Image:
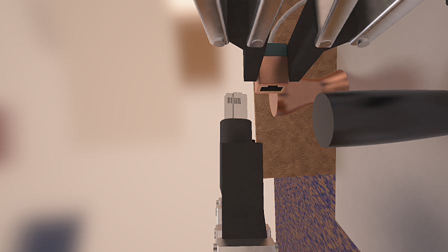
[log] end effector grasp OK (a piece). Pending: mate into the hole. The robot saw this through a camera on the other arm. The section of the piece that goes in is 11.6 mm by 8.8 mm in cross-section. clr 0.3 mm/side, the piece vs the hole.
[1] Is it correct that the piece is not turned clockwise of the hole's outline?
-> No
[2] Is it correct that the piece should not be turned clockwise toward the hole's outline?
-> Yes
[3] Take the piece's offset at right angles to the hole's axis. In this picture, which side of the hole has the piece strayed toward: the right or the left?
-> It has strayed toward the left.
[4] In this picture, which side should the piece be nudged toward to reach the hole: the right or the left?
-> It should be nudged toward the right.
